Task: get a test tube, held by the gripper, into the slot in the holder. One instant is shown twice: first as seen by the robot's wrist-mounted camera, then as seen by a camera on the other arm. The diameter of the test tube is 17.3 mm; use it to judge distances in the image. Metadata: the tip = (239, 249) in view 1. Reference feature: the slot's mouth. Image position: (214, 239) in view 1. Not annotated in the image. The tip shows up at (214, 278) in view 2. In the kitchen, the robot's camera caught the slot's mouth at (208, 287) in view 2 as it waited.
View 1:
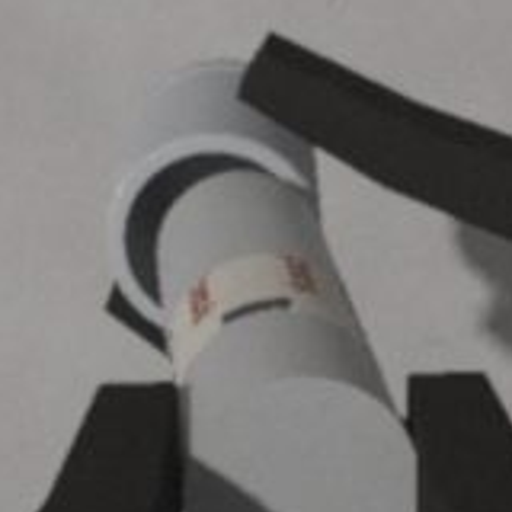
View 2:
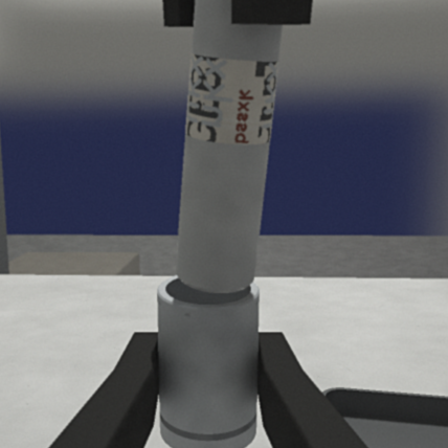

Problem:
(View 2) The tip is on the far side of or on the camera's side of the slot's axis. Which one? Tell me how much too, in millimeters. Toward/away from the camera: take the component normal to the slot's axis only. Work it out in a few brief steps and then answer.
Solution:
View 2: tip at (214, 278), slot at (208, 287)
View 1: tip at (239, 249), slot at (214, 239)
Let g be the gap along the axis, d the offset away from view 2's camera, and s the offset to the right in view 2
s ≈ 1.4 mm
In view 2 it looks 2.2 mm out along the axis: 0.93 g + 0.36 d = 2.2
In view 1 it looks 2.7 mm across the axis (right is positive): -0.89 d + 0.46 s = 2.7
Solving: g = 3.3 mm, d = -2.3 mm
So: camera's side, 2.3 mm

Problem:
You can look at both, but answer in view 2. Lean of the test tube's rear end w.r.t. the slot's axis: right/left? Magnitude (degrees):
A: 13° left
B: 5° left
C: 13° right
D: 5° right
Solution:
D

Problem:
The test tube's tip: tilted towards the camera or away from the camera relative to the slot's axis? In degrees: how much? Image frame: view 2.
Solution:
away, 3°
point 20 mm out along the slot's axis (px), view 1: (209, 305)
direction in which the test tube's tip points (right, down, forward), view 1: [-0.08, -0.16, 0.98]
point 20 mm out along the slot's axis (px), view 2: (208, 201)
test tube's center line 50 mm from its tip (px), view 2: (236, 43)
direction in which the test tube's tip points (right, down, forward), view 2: [-0.08, 0.95, 0.29]
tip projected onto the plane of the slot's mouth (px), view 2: (214, 291)
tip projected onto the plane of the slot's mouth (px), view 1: (240, 239)

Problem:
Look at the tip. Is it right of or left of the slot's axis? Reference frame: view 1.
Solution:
right
